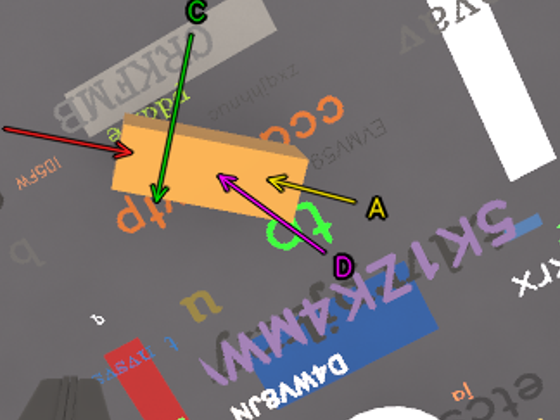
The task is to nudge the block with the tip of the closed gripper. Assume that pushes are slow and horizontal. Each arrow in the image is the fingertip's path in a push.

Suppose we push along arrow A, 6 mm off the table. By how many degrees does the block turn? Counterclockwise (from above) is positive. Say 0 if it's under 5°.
0
